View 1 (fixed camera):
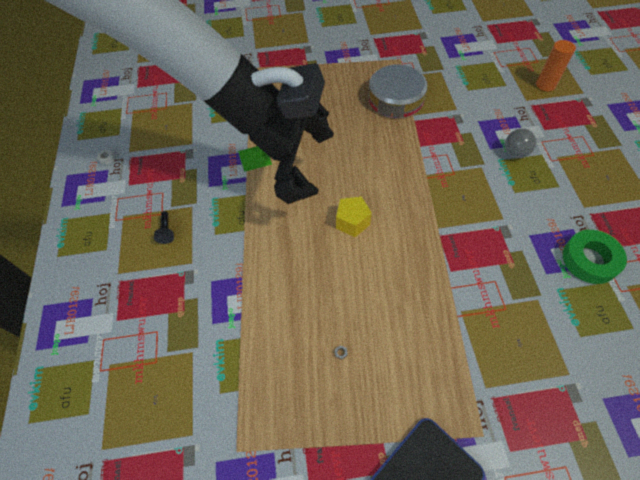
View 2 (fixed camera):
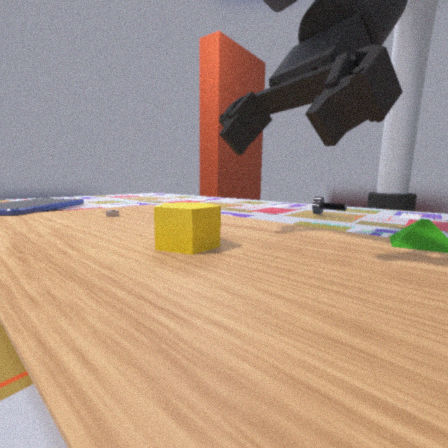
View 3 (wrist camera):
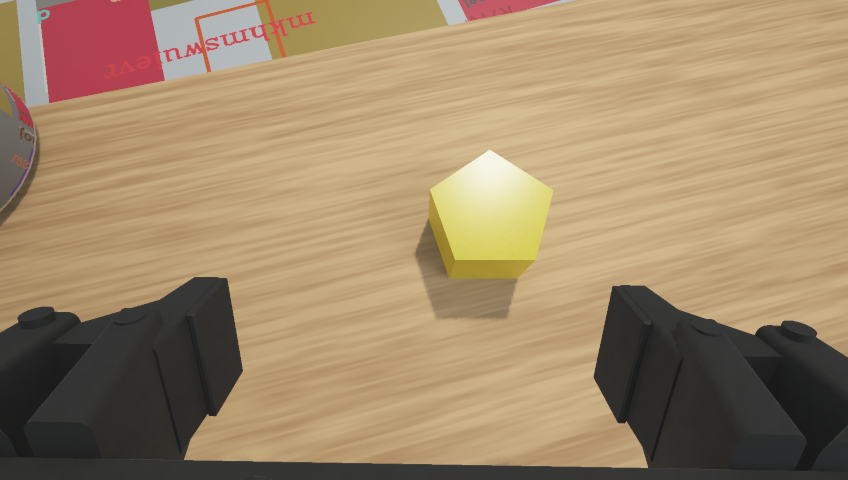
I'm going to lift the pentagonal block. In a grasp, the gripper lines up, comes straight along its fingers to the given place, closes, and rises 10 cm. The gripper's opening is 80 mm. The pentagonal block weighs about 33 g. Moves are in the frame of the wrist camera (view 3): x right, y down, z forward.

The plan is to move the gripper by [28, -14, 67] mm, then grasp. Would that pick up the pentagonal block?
Yes.

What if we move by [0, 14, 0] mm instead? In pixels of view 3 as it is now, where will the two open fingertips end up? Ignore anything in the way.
[236, 391] and [601, 397]

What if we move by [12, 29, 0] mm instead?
[289, 457] and [654, 463]

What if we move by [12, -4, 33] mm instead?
[326, 288] and [597, 294]
